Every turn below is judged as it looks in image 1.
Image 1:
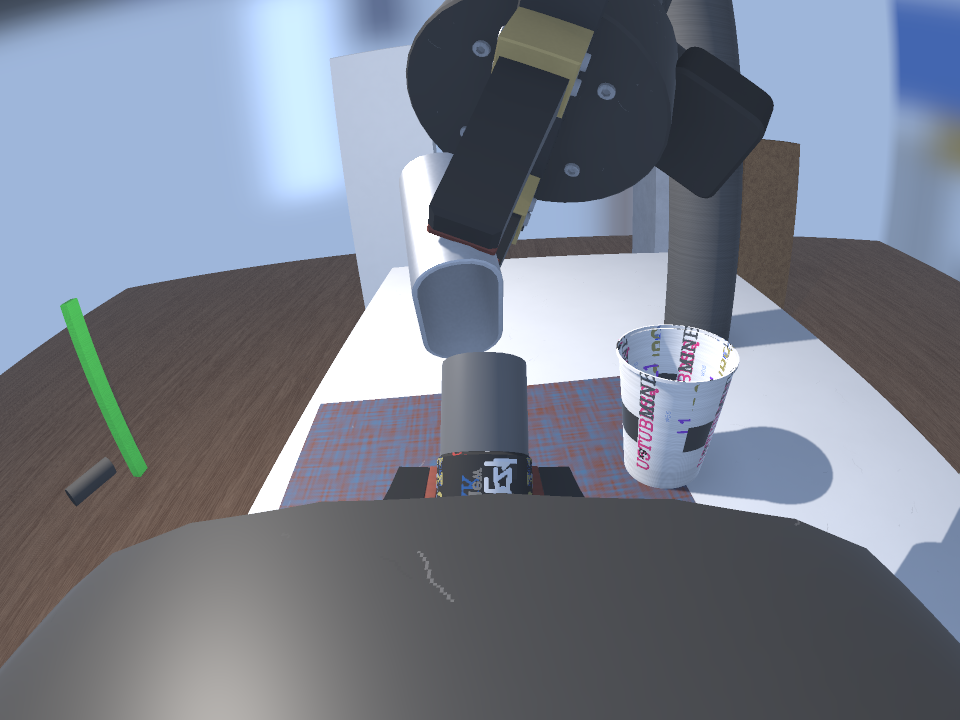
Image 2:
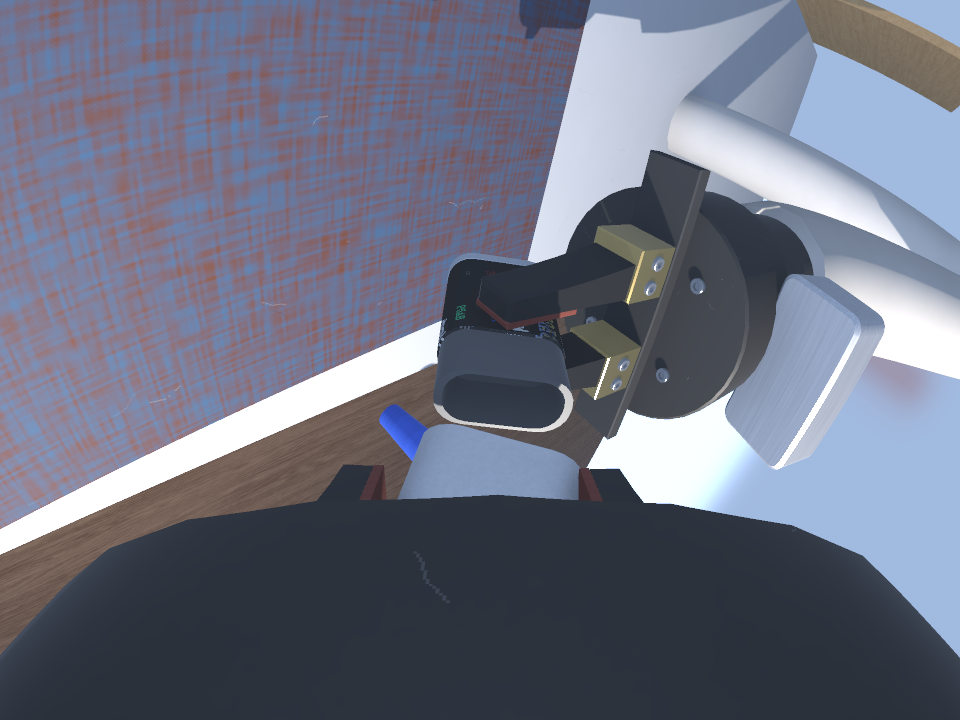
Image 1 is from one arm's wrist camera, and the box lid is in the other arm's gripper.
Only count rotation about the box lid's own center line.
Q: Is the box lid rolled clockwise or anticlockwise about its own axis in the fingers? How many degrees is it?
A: anticlockwise, 7°
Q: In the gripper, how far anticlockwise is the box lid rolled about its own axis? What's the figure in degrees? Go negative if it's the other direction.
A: 7
